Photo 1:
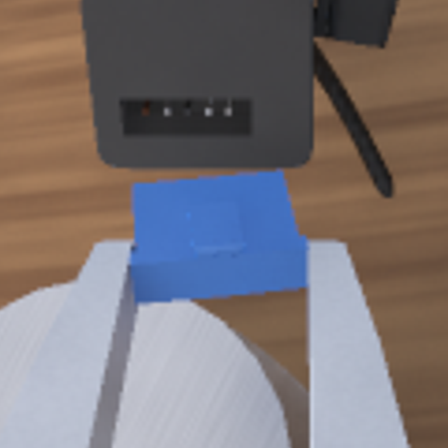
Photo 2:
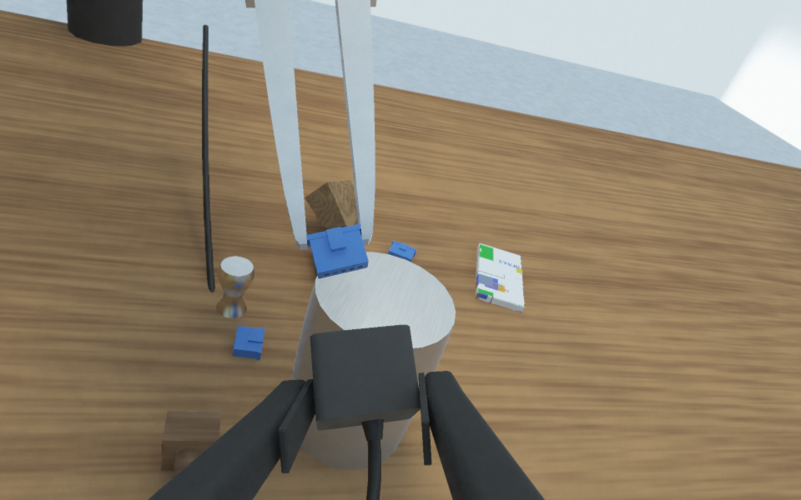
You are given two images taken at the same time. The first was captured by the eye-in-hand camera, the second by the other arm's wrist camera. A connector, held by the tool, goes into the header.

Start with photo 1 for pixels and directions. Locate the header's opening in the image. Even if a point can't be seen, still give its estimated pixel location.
(186, 117)
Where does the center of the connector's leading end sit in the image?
(208, 194)
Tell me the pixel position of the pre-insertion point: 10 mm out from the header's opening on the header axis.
(180, 159)
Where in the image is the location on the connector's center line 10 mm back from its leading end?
(216, 247)
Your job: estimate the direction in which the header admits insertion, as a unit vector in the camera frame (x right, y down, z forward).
[0.02, -0.47, 0.88]
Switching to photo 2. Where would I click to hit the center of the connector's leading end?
(343, 270)
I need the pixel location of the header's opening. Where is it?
(364, 344)
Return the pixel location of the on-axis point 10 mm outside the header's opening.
(361, 316)
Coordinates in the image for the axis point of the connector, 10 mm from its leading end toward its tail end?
(336, 245)
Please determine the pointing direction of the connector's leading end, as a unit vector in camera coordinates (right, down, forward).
[0.28, 0.89, -0.35]
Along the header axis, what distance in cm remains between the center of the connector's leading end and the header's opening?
2.52 cm
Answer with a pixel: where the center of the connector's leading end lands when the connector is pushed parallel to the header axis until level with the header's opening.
(350, 341)
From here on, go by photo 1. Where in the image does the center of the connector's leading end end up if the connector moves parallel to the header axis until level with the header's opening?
(218, 82)
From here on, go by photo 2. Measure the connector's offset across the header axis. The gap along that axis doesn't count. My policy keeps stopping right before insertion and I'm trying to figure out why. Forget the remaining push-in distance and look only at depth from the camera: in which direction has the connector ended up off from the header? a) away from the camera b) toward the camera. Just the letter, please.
b
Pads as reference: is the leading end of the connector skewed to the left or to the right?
right
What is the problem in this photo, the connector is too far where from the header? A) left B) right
A
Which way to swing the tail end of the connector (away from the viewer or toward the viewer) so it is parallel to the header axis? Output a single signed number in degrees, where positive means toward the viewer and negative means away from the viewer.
-1
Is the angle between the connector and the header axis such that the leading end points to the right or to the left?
right
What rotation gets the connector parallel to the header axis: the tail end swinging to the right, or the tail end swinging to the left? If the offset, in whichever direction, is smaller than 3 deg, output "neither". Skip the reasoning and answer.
right
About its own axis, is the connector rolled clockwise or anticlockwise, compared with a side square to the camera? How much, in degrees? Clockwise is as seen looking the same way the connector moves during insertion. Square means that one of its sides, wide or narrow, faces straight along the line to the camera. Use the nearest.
anticlockwise, 7 deg
